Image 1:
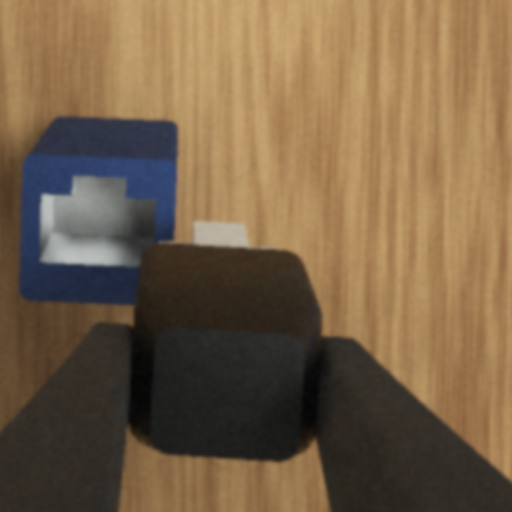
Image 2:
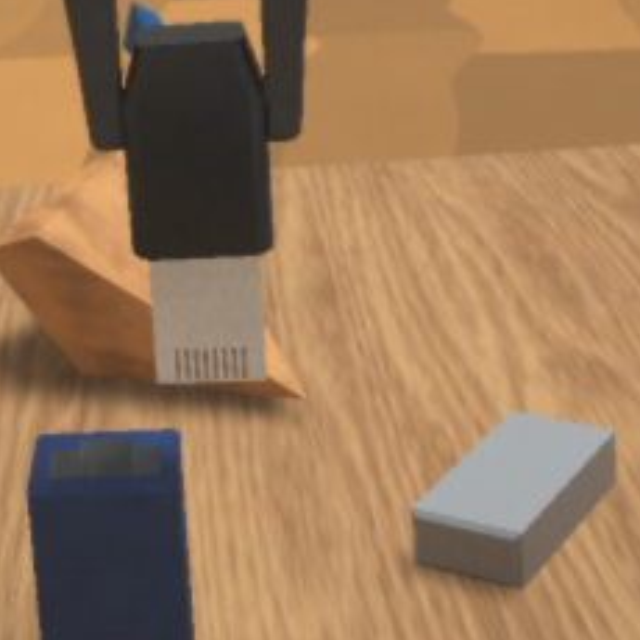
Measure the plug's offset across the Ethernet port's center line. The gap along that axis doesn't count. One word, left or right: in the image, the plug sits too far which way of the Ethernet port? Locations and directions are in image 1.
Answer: right

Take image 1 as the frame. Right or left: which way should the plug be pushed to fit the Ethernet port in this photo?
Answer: It should be pushed to the left.

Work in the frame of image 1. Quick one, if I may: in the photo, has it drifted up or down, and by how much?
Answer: Down, 2.2 mm

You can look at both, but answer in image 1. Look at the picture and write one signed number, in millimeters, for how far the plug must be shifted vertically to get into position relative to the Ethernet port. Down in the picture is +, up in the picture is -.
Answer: -2.2 mm
